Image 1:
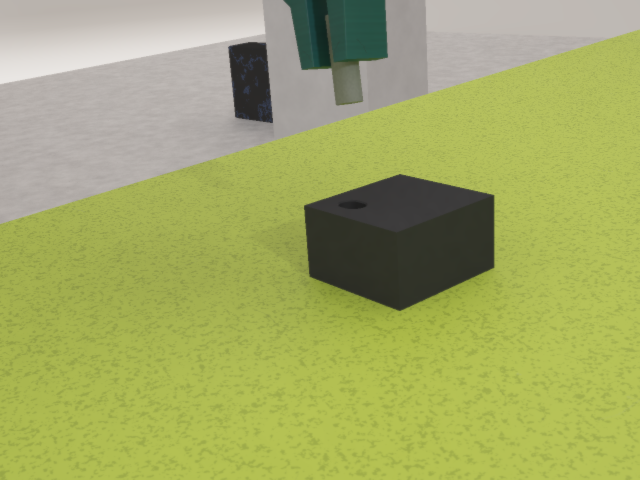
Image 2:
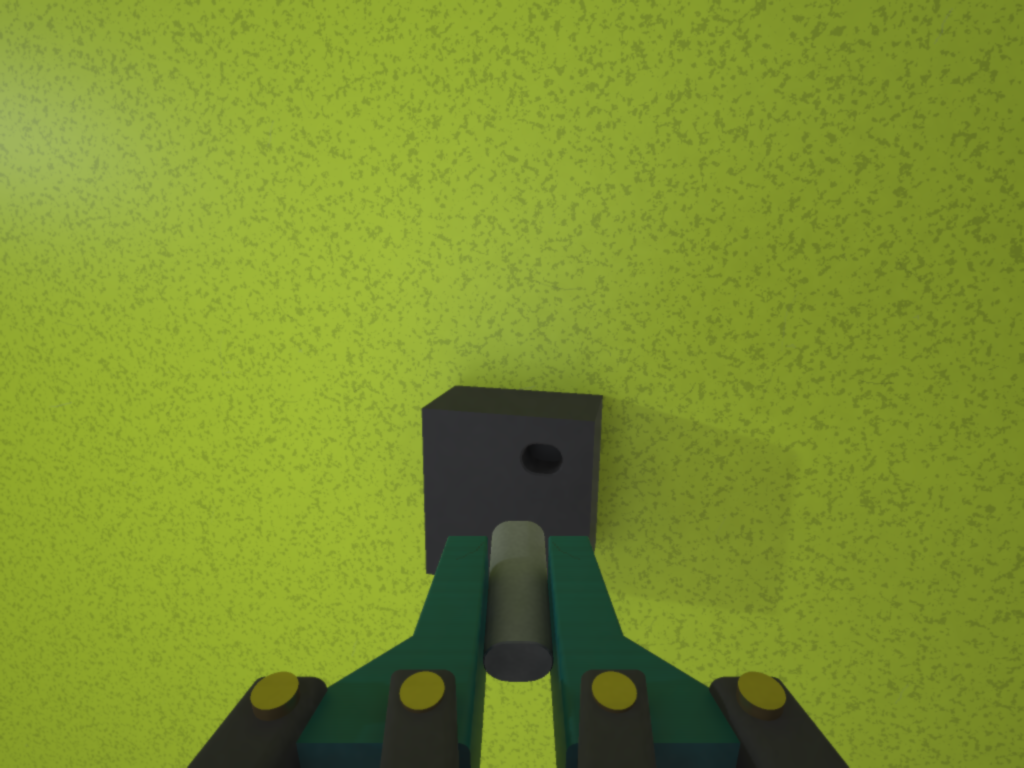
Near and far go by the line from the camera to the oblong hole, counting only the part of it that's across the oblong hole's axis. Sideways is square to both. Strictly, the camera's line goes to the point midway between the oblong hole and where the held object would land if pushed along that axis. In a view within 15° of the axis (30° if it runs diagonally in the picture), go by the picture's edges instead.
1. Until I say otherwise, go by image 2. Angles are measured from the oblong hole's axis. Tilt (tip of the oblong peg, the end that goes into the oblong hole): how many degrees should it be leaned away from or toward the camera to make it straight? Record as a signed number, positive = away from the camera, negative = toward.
1.5°
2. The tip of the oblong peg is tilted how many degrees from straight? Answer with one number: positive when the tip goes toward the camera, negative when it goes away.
+1.5°
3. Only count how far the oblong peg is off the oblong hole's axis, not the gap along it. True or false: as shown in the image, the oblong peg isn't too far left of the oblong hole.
True
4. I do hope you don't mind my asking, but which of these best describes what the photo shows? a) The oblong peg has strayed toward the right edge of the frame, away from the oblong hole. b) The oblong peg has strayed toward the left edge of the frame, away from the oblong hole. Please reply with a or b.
a
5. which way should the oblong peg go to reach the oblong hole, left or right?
left
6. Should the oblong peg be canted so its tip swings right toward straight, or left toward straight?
Right
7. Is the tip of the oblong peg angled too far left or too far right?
Too far left
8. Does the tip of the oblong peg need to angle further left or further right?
Further right
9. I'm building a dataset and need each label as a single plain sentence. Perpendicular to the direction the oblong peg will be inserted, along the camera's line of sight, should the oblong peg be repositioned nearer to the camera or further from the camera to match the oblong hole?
It should be repositioned nearer to the camera.
